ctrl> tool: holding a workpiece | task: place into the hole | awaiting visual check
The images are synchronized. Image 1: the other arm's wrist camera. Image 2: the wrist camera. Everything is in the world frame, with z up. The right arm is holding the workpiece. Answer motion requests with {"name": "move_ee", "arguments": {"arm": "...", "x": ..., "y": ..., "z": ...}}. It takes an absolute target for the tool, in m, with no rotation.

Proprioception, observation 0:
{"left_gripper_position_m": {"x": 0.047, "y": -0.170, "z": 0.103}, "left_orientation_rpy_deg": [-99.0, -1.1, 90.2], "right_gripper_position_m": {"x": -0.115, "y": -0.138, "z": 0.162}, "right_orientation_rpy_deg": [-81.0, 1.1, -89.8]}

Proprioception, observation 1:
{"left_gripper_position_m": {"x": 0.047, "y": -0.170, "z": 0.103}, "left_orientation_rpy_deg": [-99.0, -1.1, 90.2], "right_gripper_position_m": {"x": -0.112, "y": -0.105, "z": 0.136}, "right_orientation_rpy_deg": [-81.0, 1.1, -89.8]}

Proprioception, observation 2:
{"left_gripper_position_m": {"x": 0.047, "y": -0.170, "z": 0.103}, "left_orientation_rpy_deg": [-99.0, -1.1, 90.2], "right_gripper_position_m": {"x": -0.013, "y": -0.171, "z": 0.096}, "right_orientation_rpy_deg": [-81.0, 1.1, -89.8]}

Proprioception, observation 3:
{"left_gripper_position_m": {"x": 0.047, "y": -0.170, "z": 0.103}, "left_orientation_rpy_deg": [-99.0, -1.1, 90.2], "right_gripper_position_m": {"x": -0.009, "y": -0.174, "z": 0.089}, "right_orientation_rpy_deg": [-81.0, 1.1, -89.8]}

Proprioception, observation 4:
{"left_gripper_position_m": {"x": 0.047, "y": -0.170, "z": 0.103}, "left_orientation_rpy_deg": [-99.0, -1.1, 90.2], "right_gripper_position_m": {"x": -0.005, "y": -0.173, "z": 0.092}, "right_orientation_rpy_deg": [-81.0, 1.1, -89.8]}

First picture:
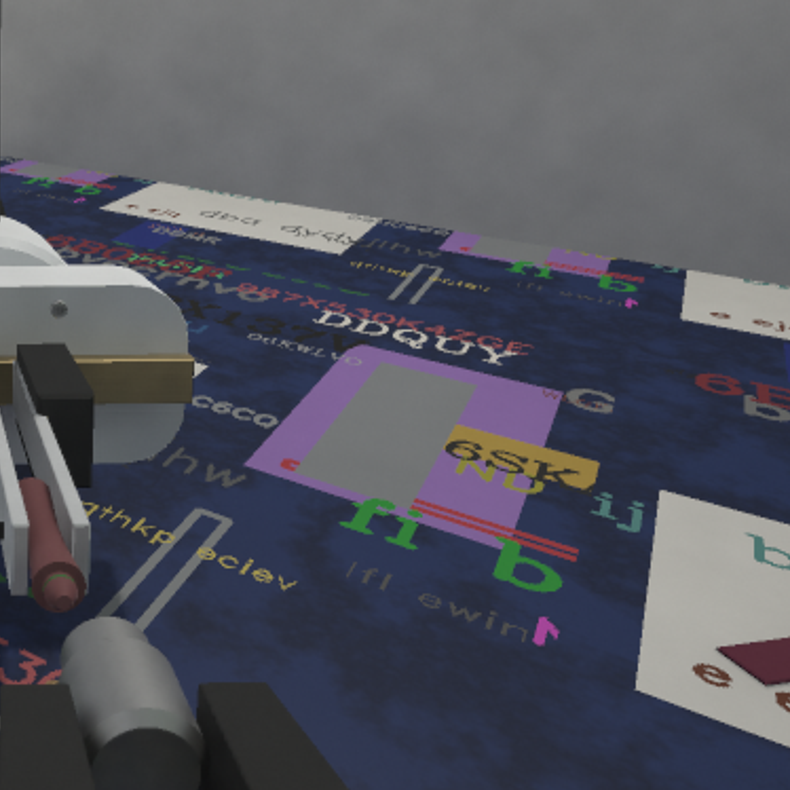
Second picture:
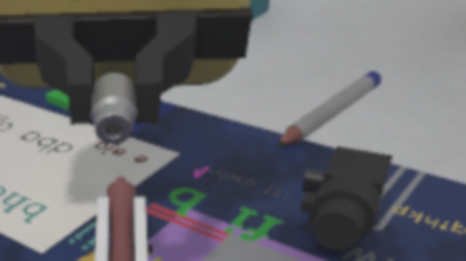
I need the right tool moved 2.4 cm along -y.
{"name": "move_ee", "arguments": {"arm": "right", "x": -0.005, "y": -0.197, "z": 0.092}}
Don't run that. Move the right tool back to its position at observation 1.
{"name": "move_ee", "arguments": {"arm": "right", "x": -0.112, "y": -0.105, "z": 0.136}}
